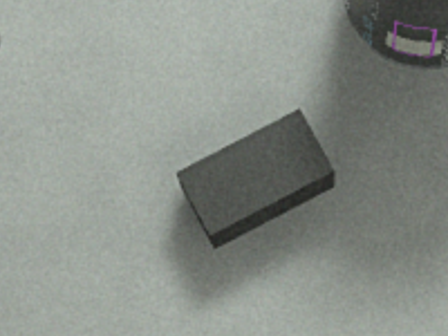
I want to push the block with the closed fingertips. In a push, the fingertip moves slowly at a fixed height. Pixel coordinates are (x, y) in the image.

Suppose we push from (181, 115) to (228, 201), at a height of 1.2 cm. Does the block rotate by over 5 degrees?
Yes
